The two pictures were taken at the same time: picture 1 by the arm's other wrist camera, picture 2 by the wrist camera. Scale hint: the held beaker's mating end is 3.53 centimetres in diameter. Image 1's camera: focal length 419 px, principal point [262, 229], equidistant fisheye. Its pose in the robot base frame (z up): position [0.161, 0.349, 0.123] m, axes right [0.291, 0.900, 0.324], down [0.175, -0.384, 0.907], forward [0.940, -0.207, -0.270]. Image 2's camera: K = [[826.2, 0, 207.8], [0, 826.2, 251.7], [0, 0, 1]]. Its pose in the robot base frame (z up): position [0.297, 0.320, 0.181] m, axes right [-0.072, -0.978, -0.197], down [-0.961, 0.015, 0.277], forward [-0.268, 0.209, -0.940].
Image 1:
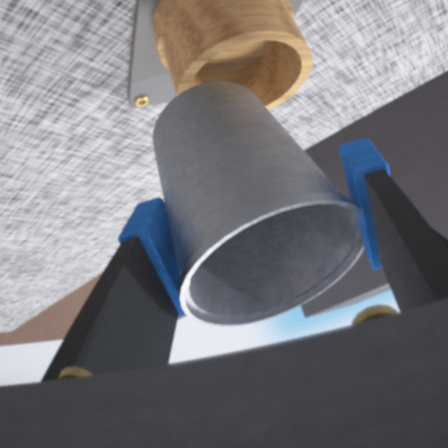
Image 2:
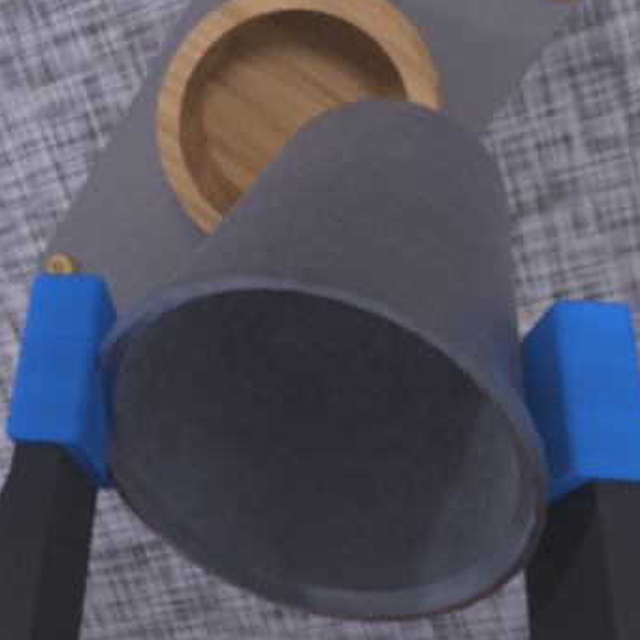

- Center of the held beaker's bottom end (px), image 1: [209, 131]
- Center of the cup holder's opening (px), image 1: [246, 81]
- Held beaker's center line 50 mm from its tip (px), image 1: [273, 261]
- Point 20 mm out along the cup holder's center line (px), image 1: [266, 129]
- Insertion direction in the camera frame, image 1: [-0.32, -0.91, 0.27]
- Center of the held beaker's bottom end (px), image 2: [383, 208]
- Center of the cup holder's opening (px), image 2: [292, 130]
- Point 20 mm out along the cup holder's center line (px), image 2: [278, 148]
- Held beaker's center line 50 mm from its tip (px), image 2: [304, 445]
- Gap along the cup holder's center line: 17.5 mm
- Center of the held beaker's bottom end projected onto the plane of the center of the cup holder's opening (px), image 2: [383, 184]
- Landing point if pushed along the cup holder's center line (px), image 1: [194, 87]
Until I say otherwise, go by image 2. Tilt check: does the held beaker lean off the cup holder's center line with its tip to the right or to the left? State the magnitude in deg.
Right, 8°
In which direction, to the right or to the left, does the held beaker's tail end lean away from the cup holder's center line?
Left
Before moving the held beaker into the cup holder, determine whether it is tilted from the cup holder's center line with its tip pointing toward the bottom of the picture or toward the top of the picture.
Up
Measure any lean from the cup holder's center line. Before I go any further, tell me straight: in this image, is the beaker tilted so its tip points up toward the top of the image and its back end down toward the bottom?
Yes
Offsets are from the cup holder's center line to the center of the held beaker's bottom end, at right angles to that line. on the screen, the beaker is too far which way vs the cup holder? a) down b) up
a
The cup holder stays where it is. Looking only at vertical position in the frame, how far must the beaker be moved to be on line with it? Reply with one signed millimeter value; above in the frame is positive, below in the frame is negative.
+8.9 mm
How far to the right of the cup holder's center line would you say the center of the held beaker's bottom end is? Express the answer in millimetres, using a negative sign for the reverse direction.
15.8
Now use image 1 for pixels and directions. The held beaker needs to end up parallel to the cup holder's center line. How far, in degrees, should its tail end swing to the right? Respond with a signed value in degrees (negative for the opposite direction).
-6
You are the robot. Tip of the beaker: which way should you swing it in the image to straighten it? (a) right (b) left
a
